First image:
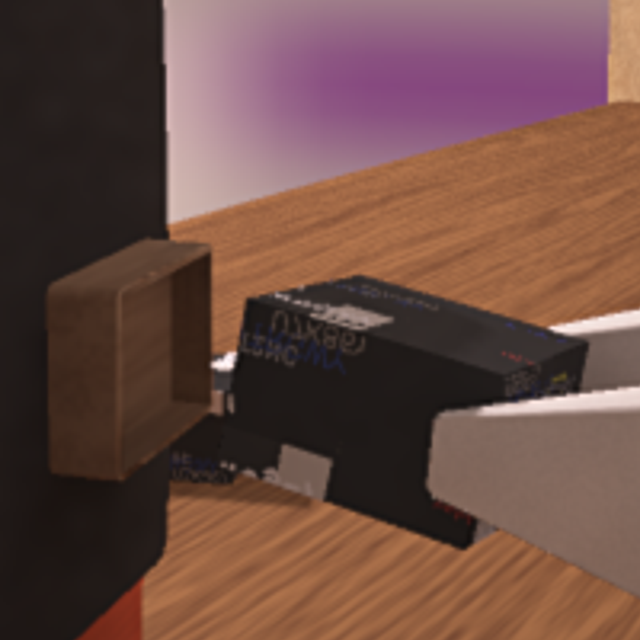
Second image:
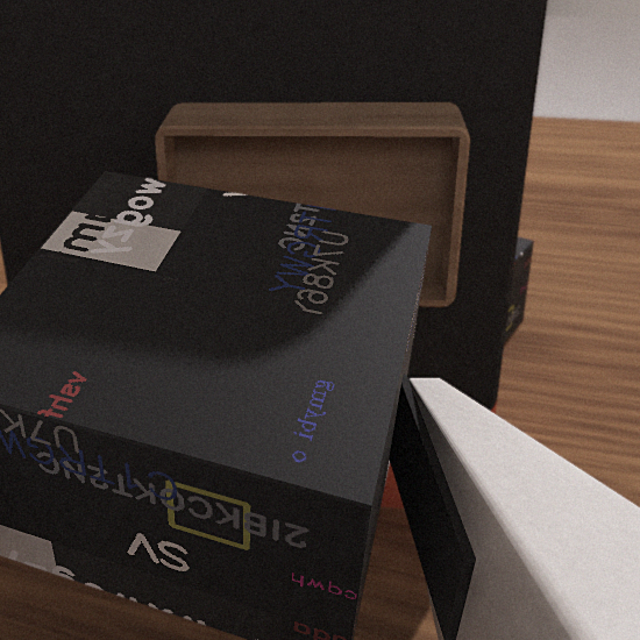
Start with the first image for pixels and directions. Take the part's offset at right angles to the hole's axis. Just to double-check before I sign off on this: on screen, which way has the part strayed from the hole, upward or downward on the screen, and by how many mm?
Upward, 0.6 mm

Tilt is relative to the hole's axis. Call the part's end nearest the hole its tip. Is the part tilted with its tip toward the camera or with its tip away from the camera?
It's tilted 9° with its tip away from the camera.

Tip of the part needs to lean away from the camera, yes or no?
No

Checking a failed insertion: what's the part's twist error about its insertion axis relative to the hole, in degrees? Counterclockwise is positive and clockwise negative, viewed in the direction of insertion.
-4°

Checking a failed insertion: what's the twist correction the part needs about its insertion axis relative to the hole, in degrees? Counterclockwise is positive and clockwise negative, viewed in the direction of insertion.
4°

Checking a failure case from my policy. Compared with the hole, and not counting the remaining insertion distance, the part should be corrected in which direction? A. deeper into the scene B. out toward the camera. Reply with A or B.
A

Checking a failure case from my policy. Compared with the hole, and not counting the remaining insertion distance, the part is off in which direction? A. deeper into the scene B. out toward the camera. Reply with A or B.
B

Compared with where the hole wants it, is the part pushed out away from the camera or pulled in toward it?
Pulled in

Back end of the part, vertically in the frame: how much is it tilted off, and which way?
10°, down

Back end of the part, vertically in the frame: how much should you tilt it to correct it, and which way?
10°, up

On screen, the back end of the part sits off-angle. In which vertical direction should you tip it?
Up
